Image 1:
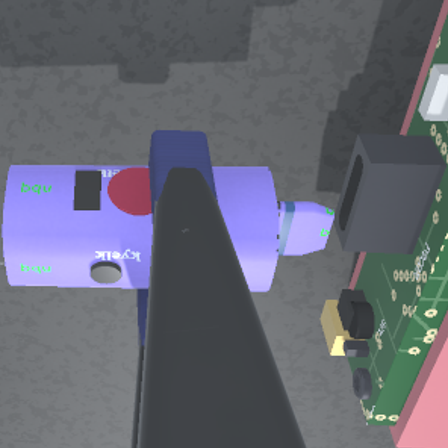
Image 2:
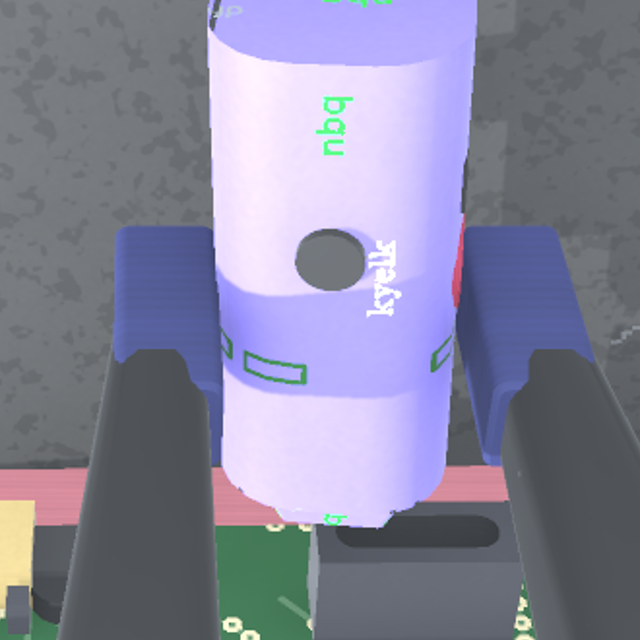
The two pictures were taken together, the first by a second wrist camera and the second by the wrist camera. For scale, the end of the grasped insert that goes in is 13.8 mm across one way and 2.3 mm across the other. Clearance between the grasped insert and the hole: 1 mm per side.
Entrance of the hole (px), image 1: (350, 193)
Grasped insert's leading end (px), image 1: (328, 229)
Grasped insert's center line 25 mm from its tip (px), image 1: (184, 227)
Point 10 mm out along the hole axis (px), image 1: (290, 191)
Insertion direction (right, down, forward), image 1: [1.00, 0.03, -0.07]
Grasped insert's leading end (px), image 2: (332, 518)
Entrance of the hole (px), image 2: (417, 531)
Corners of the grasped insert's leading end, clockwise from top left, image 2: (282, 508), (384, 516), (383, 528), (281, 520)
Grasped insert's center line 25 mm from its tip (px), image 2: (336, 315)
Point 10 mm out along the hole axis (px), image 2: (426, 456)
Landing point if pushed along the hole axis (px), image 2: (331, 533)
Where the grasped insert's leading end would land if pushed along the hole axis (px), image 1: (339, 230)
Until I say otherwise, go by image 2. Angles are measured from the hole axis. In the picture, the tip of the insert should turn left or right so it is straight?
left
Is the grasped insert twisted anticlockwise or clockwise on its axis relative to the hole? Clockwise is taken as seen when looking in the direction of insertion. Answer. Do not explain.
Clockwise
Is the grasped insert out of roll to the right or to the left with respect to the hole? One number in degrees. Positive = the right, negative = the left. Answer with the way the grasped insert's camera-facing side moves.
-9
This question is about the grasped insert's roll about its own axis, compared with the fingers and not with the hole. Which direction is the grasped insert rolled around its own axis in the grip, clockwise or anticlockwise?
Clockwise
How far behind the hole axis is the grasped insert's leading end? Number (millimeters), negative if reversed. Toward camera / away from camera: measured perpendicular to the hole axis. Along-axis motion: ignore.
-1.6
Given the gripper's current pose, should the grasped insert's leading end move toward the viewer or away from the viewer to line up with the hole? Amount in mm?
Away, 1.6 mm
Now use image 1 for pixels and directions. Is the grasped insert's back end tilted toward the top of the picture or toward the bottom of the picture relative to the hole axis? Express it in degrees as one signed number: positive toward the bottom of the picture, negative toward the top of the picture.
1
